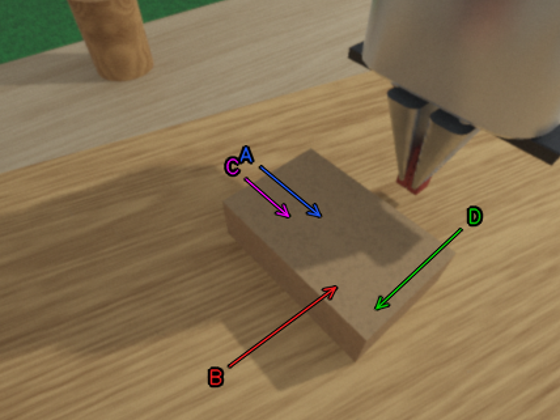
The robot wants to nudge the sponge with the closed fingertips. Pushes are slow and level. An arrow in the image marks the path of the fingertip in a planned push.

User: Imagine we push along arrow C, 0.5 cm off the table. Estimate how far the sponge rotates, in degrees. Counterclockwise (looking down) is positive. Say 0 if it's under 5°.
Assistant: 0
